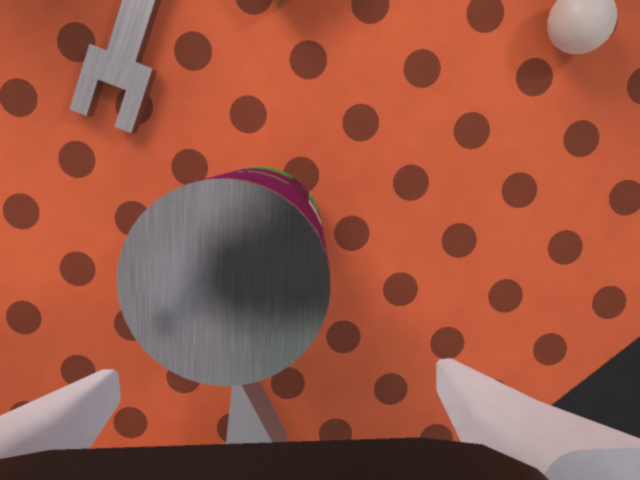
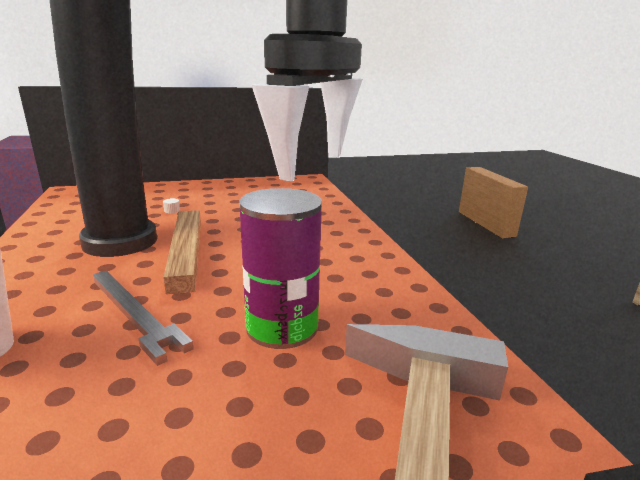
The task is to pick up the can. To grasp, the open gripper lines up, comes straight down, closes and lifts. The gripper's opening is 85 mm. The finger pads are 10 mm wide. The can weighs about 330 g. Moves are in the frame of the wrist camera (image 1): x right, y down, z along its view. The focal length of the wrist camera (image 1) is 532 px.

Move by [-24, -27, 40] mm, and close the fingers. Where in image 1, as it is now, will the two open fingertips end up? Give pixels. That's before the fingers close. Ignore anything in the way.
[94, 275] and [342, 268]

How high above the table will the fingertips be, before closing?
103 mm

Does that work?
Yes.
